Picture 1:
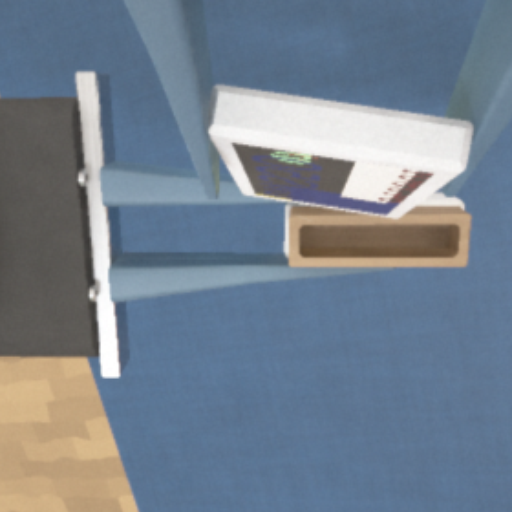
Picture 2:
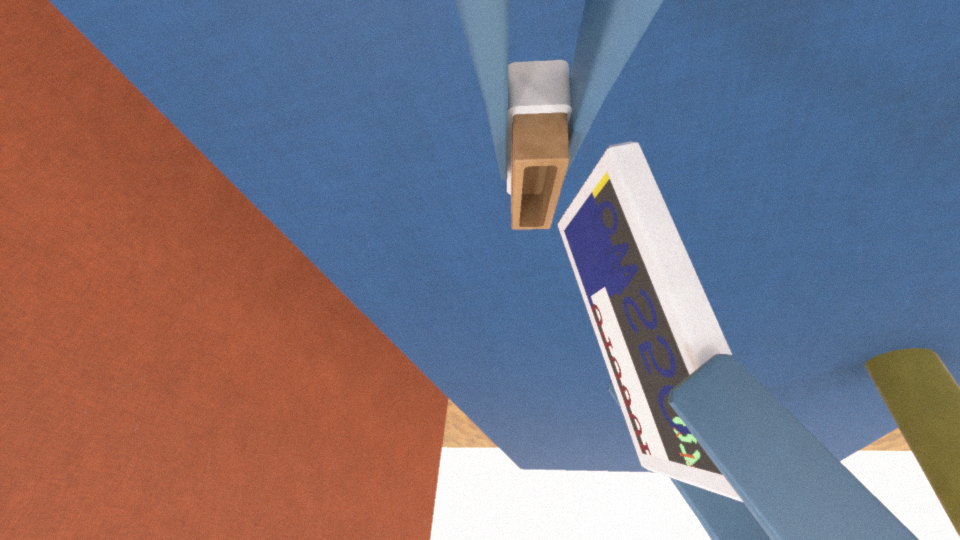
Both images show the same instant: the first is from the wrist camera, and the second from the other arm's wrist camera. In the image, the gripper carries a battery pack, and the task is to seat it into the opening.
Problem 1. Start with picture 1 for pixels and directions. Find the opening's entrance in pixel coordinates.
(378, 241)
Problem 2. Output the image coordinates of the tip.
(322, 192)
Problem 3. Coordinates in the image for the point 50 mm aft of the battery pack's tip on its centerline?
(330, 157)
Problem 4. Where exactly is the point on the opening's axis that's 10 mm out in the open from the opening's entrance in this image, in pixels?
(382, 248)
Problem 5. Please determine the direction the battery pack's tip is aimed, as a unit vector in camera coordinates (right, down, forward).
[0.09, -0.08, 0.99]
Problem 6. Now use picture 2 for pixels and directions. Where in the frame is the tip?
(589, 186)
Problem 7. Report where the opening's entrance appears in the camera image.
(535, 201)
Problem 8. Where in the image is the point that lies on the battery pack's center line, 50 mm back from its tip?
(657, 364)
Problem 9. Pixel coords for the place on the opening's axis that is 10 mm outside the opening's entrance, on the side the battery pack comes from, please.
(536, 230)
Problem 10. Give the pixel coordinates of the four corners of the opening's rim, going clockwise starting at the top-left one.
(524, 166), (558, 165), (543, 226), (518, 227)
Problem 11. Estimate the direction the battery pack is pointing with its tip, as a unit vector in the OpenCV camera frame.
[-0.26, -0.93, 0.28]
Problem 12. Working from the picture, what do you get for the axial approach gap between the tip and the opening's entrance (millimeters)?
3.5 mm
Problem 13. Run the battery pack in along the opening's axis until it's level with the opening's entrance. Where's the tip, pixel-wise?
(588, 175)
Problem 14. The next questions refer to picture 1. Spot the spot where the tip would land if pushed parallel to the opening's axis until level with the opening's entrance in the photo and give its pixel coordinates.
(322, 190)
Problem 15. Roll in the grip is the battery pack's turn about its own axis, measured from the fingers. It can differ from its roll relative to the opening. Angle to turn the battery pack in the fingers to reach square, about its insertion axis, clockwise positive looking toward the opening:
-10°
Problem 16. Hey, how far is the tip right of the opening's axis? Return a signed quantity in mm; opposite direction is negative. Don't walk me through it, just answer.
-15.8
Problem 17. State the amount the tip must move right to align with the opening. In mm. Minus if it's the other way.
15.8
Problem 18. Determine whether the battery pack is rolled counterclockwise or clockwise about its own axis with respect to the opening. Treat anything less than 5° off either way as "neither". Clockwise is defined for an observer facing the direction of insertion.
Clockwise
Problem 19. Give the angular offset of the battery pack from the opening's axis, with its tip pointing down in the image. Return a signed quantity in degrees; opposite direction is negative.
15
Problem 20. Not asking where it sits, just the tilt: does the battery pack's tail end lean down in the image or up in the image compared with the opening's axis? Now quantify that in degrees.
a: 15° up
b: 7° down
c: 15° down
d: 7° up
a
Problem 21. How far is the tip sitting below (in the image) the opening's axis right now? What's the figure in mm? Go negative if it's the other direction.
-13.5
